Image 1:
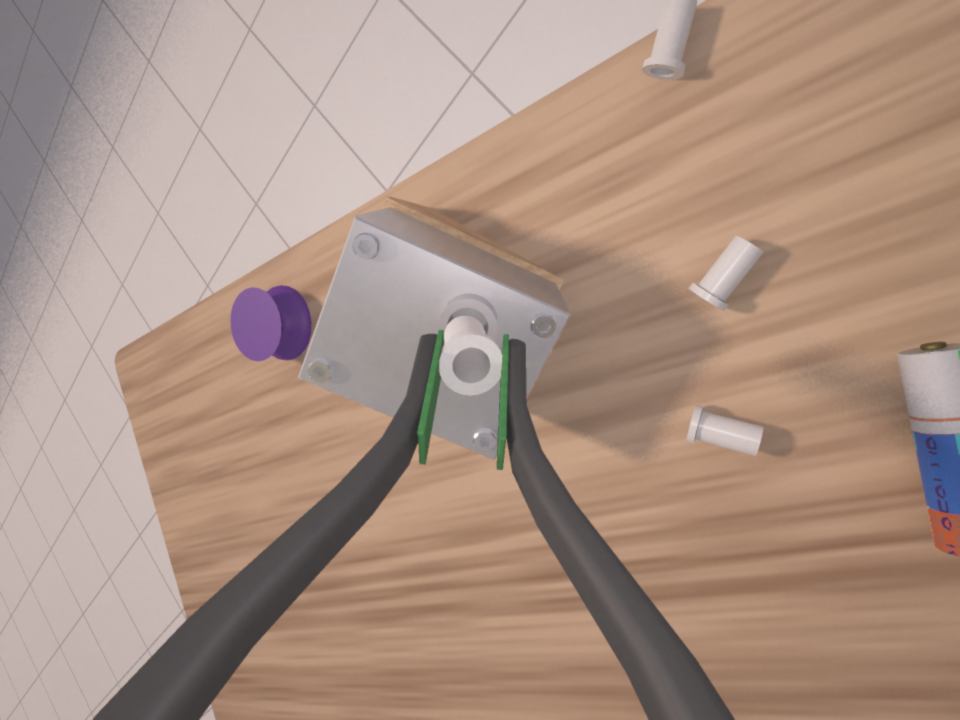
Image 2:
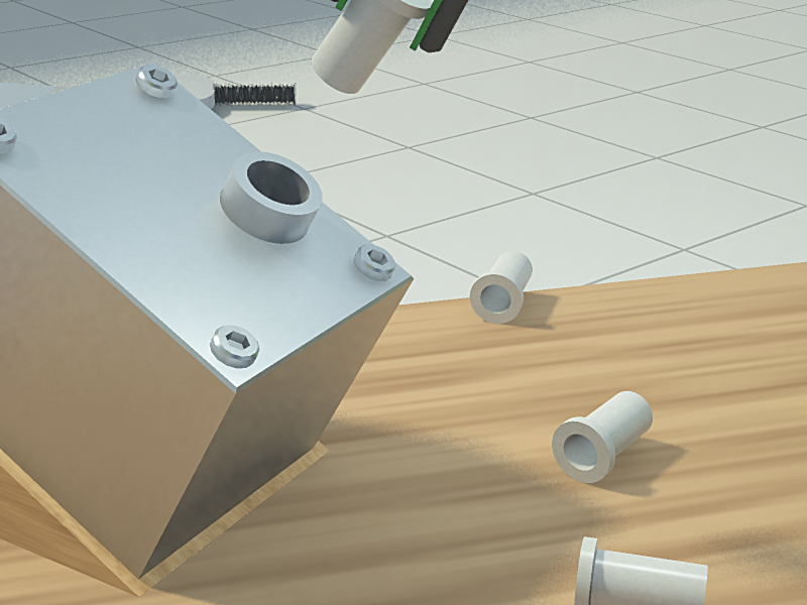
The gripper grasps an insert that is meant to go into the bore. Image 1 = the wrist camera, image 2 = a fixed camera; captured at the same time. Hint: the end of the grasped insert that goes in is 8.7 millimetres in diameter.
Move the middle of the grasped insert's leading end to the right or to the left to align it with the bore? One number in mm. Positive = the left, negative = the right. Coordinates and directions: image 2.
+0.6
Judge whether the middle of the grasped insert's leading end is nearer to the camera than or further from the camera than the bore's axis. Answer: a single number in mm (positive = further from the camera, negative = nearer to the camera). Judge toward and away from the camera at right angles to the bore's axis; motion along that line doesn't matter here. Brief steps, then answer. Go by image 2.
Image 2: tip at (336, 73), bore at (278, 182)
Image 1: tip at (464, 335), bore at (467, 328)
Let g be the gap along the axis, d the offset away from image 2's camera, and s the offset to the right in image 2
s ≈ 0.6 mm
In image 2 it looks 18.7 mm out along the axis: 0.84 g + 0.55 d = 18.7
In image 1 it looks 1.7 mm out along the axis: 0.28 g - 0.94 d - 0.21 s = 1.7
Solving: g = 19.7 mm, d = 3.9 mm
So: +3.9
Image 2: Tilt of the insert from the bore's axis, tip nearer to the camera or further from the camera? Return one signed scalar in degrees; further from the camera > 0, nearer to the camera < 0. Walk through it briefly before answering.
Tip at (336, 73)
10 mm back along its center line: (370, 24)
If it were straight, that would be at (362, 19)
The difference has a component of 0.3 px nearer to the camera
At about 2.99 px/mm, that's 0.3 / 2.99 = 0.1 mm
Its tail end leans asin(0.1 / 10) = 1° that way, so its tip points further from the camera
So: +1
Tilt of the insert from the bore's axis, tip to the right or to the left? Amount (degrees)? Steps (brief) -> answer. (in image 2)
Tip at (336, 73)
10 mm back along its center line: (370, 24)
If it were straight, that would be at (362, 19)
The difference has a component of 9.2 px to the right
At about 6.83 px/mm, that's 9.2 / 6.83 = 1.3 mm
Its tail end leans asin(1.3 / 10) = 7° that way, so its tip points to the left
So: left, 7°
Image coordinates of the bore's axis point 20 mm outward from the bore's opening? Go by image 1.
(461, 353)
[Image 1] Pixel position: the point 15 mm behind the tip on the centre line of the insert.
(469, 359)
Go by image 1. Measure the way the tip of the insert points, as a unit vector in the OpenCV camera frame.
[-0.09, -0.34, 0.94]
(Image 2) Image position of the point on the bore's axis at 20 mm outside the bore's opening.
(327, 81)
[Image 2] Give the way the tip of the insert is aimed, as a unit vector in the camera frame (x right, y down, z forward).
[-0.53, 0.63, 0.56]
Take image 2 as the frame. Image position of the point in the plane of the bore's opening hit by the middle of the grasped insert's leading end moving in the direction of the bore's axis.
(288, 172)
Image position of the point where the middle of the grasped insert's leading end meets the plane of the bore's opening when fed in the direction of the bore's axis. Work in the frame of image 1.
(470, 312)
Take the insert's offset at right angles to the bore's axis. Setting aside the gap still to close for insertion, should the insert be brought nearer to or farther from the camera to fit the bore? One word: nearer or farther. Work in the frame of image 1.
farther
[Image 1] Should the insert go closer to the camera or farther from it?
Farther
